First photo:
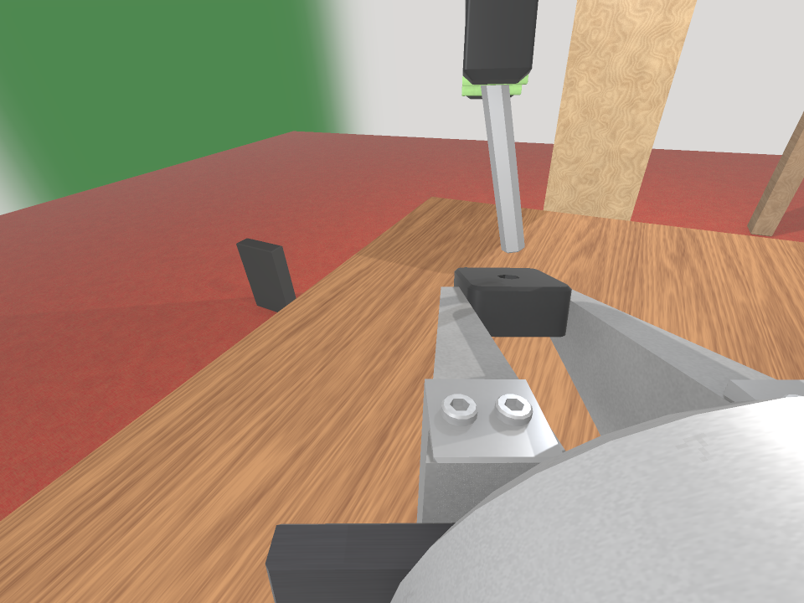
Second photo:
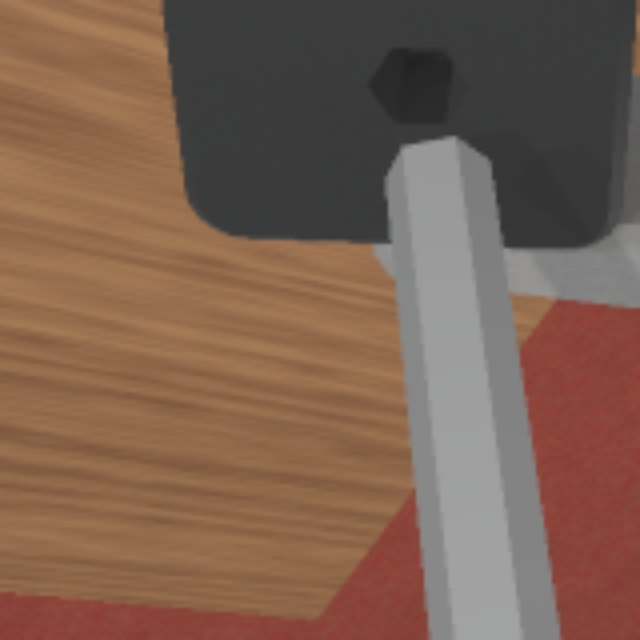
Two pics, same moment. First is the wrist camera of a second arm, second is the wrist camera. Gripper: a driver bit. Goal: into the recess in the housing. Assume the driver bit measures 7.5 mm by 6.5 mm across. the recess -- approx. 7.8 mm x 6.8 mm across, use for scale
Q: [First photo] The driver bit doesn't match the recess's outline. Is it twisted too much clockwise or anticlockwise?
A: anticlockwise
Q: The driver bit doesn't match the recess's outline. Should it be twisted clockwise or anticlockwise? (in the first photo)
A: clockwise
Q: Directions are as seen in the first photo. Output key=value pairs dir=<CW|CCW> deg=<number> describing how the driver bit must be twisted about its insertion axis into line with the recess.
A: dir=CW deg=10
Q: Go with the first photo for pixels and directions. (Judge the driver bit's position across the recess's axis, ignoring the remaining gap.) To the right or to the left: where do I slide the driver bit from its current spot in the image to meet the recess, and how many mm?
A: To the left, 0.7 mm
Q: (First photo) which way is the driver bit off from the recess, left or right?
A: right
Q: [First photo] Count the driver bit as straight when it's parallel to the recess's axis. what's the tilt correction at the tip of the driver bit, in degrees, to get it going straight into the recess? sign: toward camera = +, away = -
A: +14°
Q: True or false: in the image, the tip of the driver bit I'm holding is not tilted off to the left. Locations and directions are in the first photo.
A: True
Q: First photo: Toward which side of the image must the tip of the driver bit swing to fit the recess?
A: Left
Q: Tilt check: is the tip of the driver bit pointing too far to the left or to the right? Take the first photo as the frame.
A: right
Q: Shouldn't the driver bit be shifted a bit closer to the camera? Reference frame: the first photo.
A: No
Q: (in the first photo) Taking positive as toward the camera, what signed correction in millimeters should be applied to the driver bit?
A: -2.0 mm
